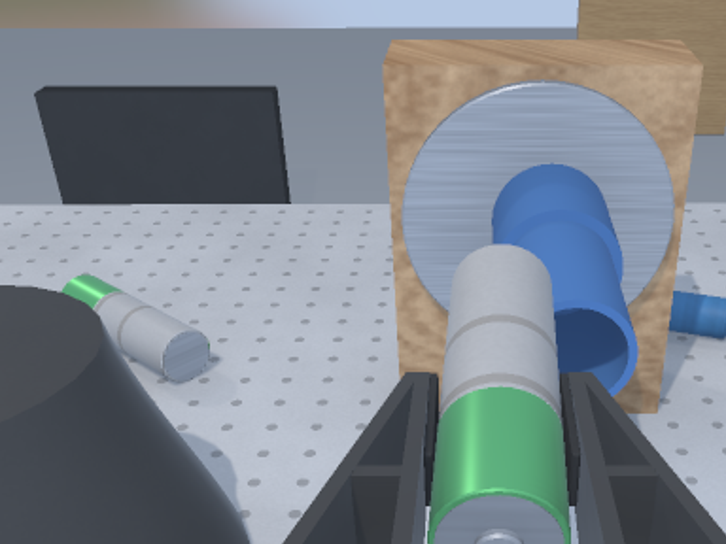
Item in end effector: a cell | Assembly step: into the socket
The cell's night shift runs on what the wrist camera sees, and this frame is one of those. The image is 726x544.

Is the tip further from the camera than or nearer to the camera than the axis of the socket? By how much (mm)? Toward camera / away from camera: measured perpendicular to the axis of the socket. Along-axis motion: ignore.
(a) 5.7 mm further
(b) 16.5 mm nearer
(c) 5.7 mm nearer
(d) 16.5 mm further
b

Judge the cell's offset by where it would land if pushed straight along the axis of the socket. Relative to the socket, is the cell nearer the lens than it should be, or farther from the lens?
Nearer

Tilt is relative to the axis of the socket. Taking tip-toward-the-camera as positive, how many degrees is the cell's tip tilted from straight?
4 degrees

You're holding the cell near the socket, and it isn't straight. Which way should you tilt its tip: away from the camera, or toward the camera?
away

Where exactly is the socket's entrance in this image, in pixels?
(573, 357)

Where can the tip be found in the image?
(501, 288)

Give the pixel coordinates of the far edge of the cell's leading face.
(507, 329)

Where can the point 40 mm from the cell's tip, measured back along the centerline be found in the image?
(499, 476)

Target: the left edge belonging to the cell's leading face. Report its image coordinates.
(452, 293)

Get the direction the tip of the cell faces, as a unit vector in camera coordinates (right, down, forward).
[0.03, -0.61, 0.79]

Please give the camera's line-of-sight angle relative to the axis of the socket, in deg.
31°

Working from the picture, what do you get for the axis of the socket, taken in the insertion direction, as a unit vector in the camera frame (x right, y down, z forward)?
[0.00, -0.55, 0.84]

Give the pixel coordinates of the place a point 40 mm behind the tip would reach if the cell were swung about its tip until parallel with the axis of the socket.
(510, 455)

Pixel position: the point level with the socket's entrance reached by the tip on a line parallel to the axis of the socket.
(500, 269)
